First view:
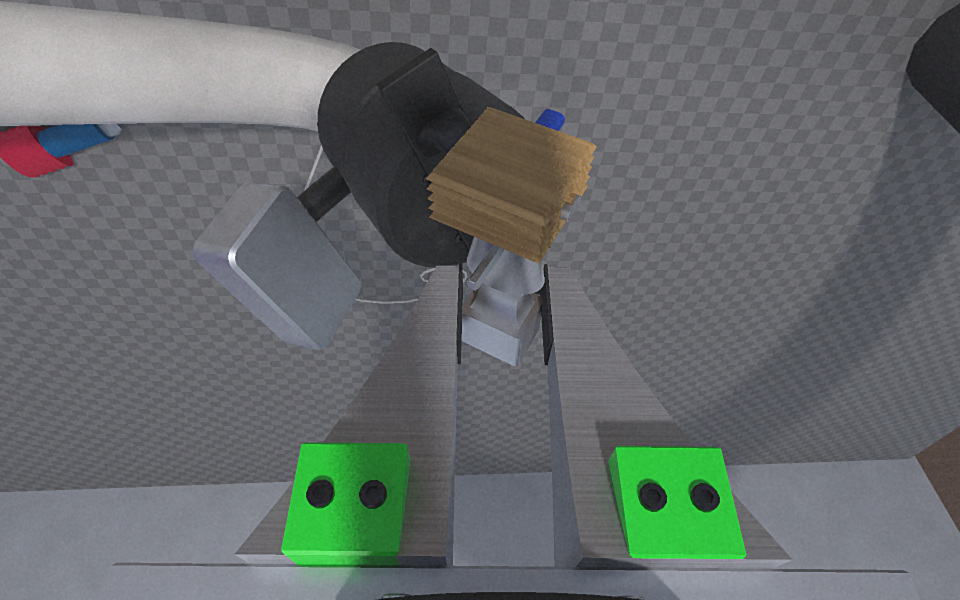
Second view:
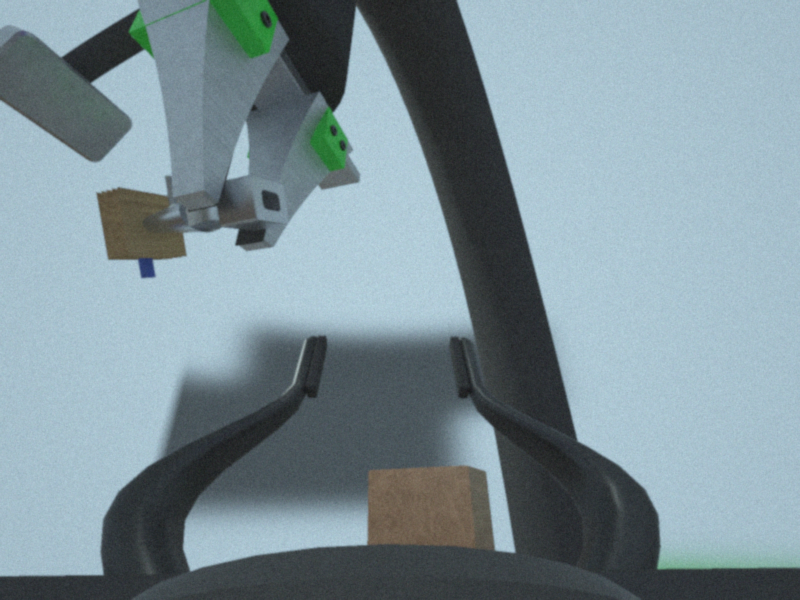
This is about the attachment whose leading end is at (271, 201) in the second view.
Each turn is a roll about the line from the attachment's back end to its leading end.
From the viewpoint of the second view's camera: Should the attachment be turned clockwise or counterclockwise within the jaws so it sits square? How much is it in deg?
28° clockwise

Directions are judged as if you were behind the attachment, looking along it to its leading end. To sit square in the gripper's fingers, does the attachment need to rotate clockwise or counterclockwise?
Counterclockwise

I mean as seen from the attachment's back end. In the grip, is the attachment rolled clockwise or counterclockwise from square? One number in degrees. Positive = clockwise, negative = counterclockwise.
+28

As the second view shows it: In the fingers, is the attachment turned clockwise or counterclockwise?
Counterclockwise
